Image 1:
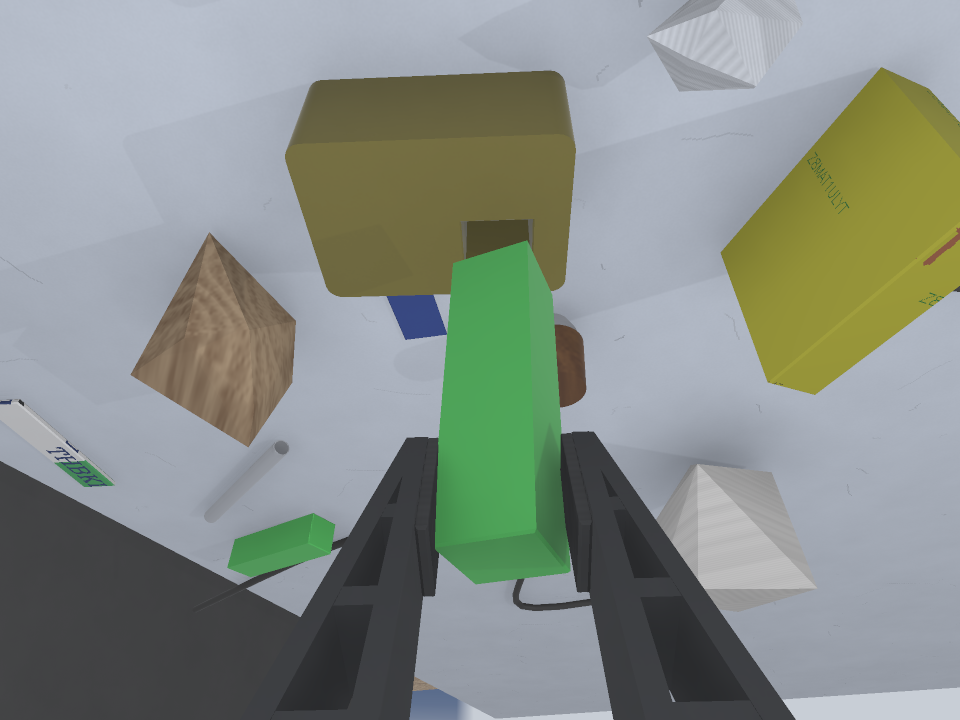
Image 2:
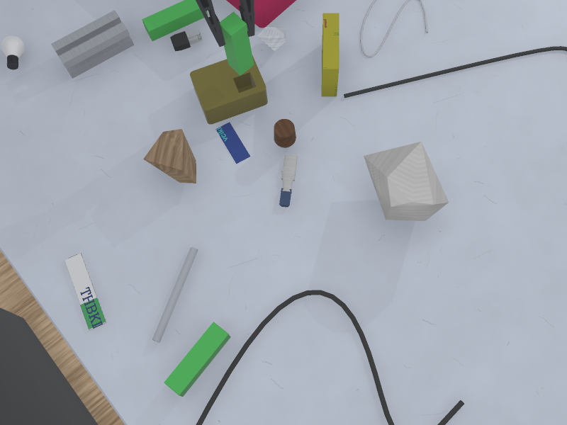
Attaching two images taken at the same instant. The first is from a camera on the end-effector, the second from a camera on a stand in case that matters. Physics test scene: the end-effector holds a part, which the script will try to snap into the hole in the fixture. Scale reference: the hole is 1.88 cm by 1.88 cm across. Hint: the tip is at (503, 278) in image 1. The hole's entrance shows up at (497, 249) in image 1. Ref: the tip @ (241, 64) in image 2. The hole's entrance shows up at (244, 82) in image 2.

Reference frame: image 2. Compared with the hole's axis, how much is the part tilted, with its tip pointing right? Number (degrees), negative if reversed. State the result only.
1
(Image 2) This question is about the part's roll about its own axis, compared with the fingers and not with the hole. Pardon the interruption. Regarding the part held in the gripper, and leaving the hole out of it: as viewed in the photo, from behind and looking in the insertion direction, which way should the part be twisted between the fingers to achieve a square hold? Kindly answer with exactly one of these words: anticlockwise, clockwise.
clockwise
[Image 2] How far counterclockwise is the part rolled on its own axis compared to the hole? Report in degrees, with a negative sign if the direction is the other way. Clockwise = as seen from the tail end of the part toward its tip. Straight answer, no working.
20
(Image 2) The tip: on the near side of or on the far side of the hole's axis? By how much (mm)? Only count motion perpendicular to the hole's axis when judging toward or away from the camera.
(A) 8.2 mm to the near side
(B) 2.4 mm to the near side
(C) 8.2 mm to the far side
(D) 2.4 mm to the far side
C
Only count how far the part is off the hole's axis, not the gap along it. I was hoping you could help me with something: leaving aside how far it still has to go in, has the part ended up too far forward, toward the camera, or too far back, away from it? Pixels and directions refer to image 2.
back
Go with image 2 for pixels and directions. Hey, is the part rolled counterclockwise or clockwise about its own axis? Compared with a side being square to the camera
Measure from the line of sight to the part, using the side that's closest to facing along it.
counterclockwise
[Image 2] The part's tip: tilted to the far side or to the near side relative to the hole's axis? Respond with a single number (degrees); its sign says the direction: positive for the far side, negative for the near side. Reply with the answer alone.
0
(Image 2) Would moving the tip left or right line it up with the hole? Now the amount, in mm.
right, 0.1 mm
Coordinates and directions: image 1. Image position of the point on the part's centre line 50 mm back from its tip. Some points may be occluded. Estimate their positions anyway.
(503, 457)
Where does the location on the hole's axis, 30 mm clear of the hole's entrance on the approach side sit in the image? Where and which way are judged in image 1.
(499, 330)
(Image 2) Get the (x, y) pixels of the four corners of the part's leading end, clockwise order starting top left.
(229, 64), (242, 54), (253, 65), (240, 75)
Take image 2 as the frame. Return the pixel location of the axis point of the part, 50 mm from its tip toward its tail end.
(235, 36)
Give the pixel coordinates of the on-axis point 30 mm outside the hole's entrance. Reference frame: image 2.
(241, 66)
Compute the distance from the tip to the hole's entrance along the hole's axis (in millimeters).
20.3 mm
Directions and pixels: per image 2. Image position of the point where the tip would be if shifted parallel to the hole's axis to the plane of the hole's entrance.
(243, 75)
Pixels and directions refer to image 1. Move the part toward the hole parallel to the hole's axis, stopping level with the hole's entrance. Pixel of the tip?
(502, 225)
